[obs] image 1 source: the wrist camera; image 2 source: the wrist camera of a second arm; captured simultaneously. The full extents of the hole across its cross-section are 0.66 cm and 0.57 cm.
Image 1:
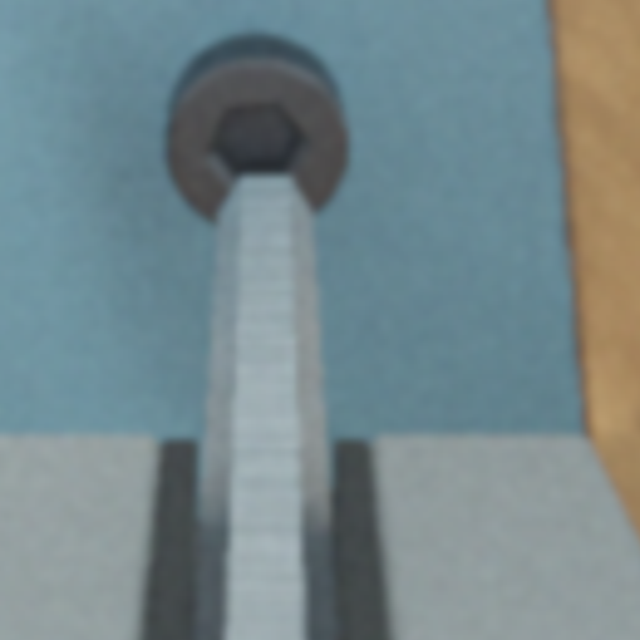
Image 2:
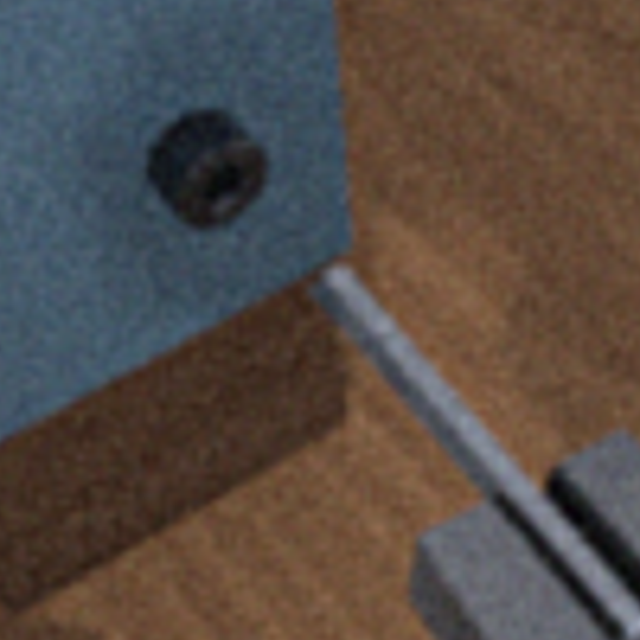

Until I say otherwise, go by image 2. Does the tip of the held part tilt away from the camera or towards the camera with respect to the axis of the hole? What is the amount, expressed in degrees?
0.5° towards

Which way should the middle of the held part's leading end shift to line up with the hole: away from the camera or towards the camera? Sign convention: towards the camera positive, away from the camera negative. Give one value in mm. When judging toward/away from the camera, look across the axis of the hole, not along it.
-2.9

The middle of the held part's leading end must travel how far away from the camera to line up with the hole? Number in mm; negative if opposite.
2.9

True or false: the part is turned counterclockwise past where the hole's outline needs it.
False
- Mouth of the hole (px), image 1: (257, 150)
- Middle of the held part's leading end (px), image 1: (265, 212)
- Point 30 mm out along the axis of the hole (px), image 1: (266, 302)
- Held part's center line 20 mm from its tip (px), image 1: (265, 345)
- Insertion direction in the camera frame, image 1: [-0.02, -0.32, 0.95]
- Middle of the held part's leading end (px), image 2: (329, 281)
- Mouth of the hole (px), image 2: (225, 188)
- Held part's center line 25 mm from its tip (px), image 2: (448, 420)
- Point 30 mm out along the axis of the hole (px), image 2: (359, 335)
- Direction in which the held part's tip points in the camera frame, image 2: [-0.60, -0.65, 0.47]
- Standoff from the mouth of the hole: 23.4 mm
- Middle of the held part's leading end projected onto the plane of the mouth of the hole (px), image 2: (225, 168)
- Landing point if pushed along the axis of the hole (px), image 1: (258, 105)
